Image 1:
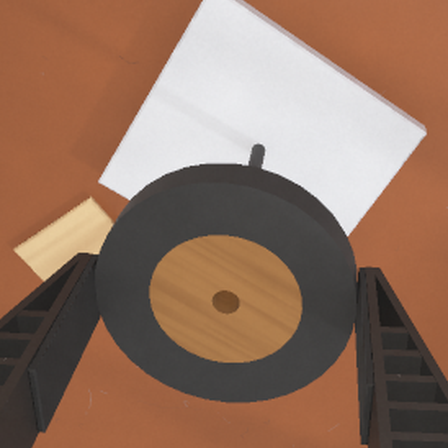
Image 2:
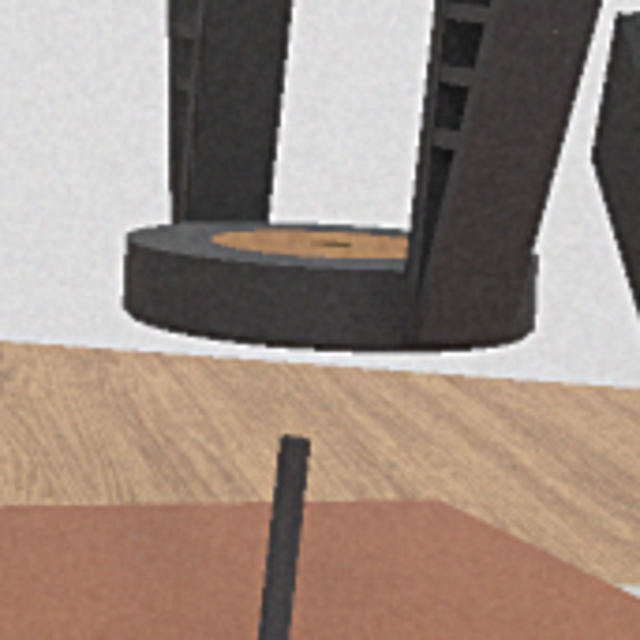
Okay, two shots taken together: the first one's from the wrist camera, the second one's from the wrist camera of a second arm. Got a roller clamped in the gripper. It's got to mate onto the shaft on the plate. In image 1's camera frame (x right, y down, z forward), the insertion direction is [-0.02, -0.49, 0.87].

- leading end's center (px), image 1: (233, 276)
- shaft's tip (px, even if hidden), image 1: (235, 250)
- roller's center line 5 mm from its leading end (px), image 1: (229, 290)
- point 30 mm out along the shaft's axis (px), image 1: (217, 328)
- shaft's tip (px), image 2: (295, 438)
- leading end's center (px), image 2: (327, 320)
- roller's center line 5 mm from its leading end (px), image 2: (329, 278)
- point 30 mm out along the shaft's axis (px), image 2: (323, 187)
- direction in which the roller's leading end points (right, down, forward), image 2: [-0.05, 1.00, 0.01]
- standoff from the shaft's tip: 14.4 mm
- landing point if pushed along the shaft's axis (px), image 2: (314, 440)
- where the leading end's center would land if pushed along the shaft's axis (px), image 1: (240, 243)
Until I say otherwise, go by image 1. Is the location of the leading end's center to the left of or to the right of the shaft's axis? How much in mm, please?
right, 0.7 mm
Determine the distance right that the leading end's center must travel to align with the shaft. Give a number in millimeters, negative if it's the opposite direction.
-0.7
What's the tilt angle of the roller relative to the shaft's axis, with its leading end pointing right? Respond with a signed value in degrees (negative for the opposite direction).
+2
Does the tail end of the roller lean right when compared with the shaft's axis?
no
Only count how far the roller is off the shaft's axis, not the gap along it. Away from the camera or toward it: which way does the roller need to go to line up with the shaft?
away
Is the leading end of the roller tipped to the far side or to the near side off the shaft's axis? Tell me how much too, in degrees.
near side, 3°
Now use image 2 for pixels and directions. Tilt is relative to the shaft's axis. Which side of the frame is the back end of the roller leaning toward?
Left
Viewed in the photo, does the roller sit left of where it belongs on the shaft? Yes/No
No
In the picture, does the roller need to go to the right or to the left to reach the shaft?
It needs to go to the left.
